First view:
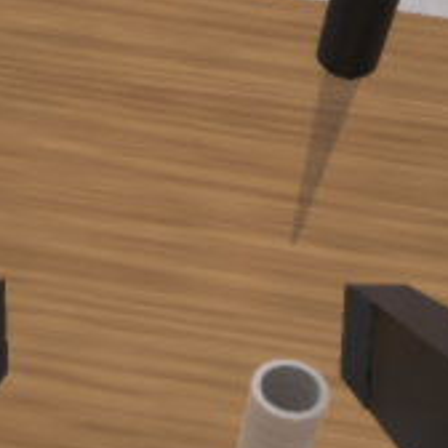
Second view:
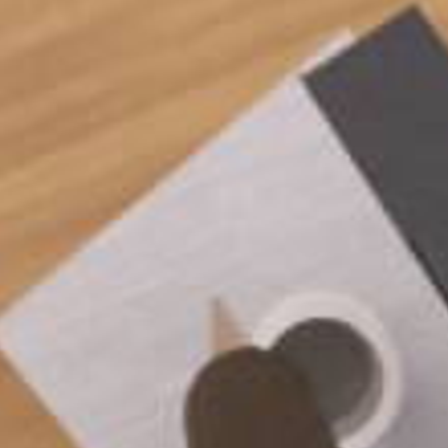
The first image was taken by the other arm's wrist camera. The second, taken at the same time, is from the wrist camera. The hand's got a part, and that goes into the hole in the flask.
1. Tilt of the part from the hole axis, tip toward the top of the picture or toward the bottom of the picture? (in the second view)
Up

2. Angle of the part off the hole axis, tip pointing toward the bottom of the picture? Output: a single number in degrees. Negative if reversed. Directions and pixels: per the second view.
-11

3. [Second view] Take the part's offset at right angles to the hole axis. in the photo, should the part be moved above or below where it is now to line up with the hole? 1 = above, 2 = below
2

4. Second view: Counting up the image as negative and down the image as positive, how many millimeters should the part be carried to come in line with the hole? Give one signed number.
+7.4 mm

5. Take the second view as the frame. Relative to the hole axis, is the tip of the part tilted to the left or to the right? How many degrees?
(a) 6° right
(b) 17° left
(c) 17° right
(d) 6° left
d

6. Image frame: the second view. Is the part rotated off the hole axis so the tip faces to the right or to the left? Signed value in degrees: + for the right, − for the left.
-6
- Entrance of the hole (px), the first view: (290, 388)
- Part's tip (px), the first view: (292, 242)
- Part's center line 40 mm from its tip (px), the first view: (344, 65)
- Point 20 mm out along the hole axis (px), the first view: (309, 319)
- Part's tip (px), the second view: (216, 303)
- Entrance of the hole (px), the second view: (322, 380)
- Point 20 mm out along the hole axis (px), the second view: (323, 386)
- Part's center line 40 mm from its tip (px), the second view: (249, 409)
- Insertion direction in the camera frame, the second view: [0.02, 0.16, 0.99]
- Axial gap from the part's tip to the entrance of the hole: 28.9 mm
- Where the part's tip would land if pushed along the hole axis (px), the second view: (230, 305)
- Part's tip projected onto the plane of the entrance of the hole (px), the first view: (267, 347)

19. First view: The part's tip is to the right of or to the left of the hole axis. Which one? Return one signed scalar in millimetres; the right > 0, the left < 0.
-6.7

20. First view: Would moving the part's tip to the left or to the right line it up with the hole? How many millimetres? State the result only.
Right, 6.7 mm
